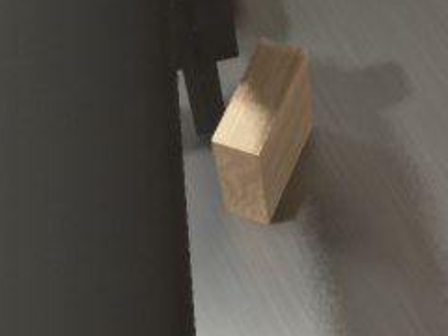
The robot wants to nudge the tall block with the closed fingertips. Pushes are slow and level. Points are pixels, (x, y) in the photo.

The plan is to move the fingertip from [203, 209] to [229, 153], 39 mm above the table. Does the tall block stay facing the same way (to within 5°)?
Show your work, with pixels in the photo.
In the photo, it goes mostly up.
The center of mass is at [265, 132]. Projected to the push's height, it's at [264, 127].
The push's line passes left of the center of mass.
Pushing up, left of the center of mass, turns it clockwise.
Answer: No.
